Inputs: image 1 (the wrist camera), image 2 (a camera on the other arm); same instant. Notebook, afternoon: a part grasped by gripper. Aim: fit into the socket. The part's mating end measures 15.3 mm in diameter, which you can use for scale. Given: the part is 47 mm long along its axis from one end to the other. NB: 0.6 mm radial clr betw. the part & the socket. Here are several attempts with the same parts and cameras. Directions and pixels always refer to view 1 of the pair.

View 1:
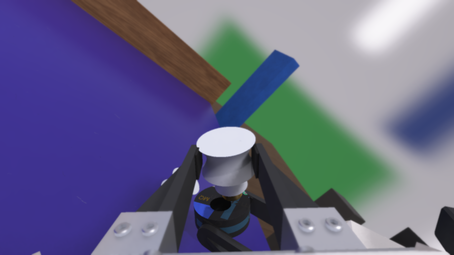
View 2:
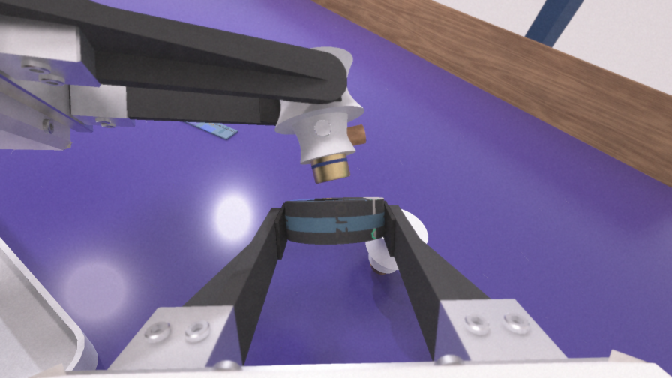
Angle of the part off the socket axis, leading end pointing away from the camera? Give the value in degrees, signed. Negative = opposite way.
10
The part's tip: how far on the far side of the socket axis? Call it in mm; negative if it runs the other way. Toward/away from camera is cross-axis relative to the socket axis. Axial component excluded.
0.1
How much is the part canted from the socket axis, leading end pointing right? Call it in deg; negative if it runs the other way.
5
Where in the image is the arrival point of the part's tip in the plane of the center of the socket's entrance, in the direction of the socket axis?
(232, 203)
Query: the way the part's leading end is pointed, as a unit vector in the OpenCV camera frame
[0.10, 0.89, 0.44]

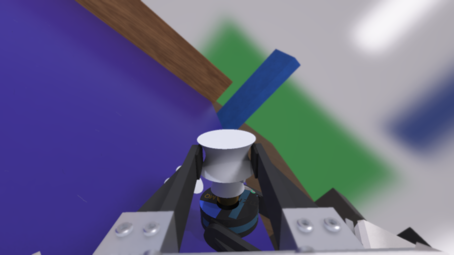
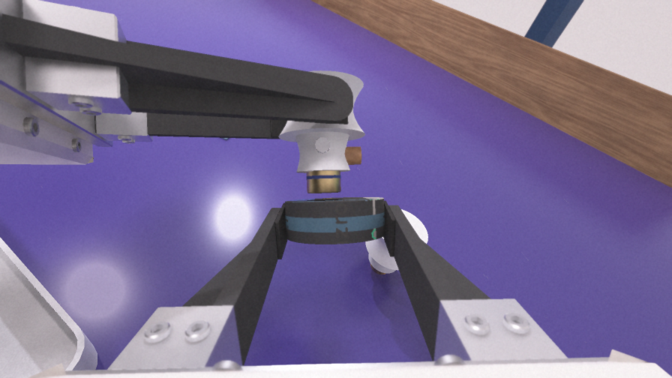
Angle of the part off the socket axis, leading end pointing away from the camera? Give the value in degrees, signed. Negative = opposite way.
0
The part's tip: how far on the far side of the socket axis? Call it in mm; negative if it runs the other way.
-0.2
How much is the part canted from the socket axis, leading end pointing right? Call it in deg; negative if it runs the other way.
0
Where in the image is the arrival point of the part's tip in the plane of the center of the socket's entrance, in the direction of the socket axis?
(227, 202)
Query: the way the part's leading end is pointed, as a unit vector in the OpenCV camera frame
[0.02, 0.96, 0.28]

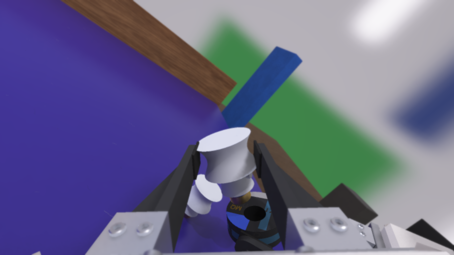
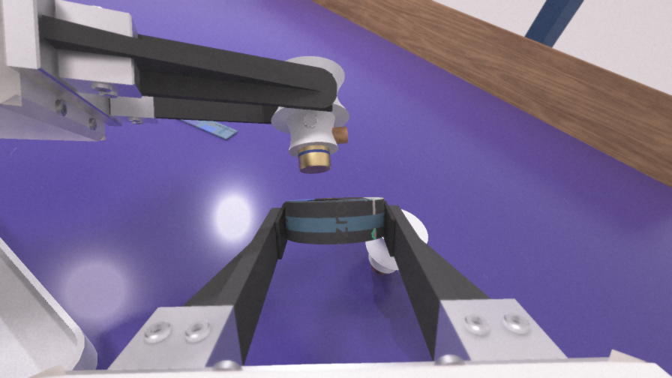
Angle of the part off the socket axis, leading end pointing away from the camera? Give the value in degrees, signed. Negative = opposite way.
-1
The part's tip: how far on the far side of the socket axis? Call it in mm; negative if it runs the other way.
-0.9
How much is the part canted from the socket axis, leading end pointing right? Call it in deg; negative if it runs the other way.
12
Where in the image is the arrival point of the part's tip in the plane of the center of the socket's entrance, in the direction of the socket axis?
(242, 214)
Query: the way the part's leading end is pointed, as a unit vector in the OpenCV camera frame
[0.28, 0.93, 0.25]

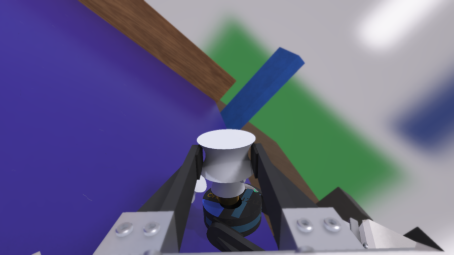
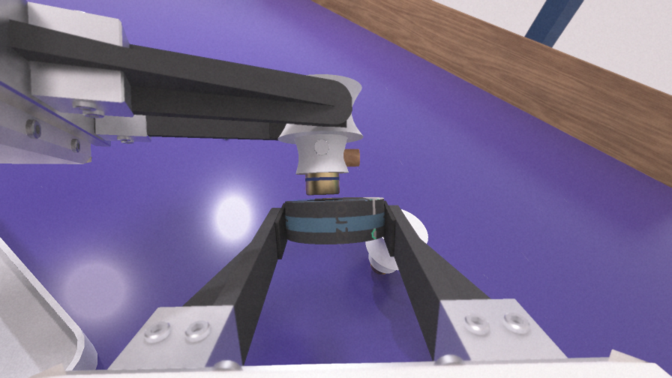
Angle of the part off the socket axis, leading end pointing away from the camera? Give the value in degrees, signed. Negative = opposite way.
0
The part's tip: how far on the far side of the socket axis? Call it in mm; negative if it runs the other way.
0.0
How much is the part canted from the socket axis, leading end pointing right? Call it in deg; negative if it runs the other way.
0
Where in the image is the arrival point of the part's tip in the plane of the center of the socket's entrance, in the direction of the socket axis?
(228, 201)
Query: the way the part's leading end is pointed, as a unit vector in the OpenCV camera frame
[0.03, 0.96, 0.28]

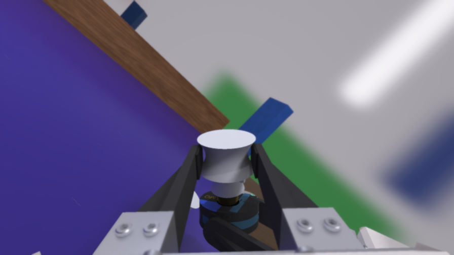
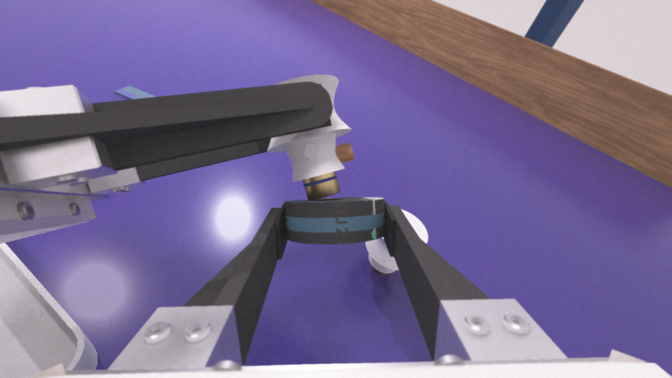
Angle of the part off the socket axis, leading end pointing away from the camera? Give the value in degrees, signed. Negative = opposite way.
13
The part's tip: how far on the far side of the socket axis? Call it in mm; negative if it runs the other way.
0.0
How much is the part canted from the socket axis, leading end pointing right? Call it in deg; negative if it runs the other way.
2
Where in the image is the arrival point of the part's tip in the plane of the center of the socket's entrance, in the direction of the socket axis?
(227, 201)
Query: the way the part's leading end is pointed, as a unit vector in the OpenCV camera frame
[0.02, 0.96, 0.28]

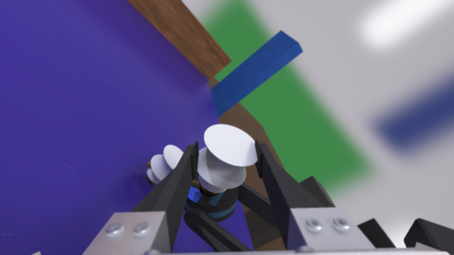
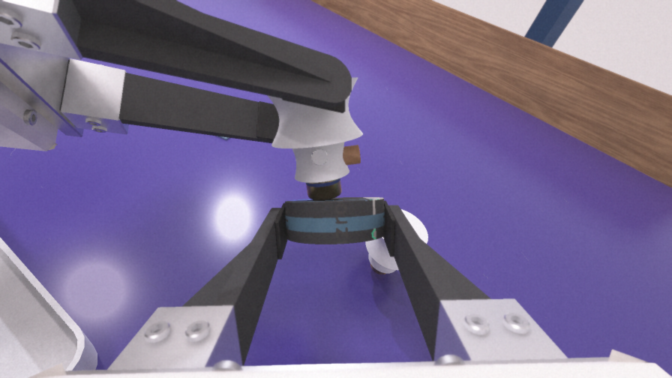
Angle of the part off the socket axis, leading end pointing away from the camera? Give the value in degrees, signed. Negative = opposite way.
13
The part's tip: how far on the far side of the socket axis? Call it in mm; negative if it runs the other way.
0.1
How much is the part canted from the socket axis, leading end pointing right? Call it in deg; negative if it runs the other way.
-14
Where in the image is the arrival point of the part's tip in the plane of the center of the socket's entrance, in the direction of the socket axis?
(210, 189)
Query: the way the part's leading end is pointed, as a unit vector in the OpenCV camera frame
[-0.35, 0.76, 0.55]
